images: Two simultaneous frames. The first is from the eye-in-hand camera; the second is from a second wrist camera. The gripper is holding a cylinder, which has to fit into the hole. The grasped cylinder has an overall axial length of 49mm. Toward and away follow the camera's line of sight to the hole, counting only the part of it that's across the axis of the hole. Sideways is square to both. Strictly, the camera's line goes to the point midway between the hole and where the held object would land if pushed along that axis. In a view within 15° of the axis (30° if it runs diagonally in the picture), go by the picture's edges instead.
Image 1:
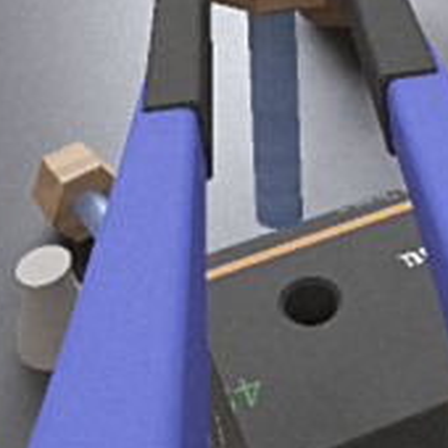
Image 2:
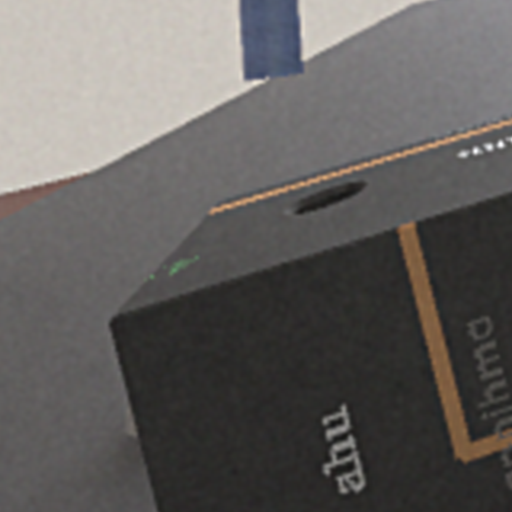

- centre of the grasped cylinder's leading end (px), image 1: (279, 216)
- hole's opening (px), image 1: (310, 300)
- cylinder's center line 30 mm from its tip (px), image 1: (272, 31)
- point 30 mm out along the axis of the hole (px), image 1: (286, 143)
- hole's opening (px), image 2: (326, 197)
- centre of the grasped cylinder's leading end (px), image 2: (273, 77)
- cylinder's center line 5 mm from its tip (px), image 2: (271, 38)
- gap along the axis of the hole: 17 mm
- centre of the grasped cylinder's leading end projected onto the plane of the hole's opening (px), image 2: (306, 202)
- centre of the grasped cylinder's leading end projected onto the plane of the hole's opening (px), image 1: (293, 303)

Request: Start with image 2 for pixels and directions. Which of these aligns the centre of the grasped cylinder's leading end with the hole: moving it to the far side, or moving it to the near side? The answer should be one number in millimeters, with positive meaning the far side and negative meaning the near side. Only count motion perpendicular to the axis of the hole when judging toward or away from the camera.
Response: -1

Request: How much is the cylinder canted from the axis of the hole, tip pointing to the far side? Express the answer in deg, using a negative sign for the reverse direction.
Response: -5

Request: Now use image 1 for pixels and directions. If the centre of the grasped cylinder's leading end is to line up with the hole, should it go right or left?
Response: right

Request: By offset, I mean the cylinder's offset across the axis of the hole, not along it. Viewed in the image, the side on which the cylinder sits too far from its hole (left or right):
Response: Left

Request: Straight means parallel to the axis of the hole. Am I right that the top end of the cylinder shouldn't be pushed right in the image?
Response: Yes
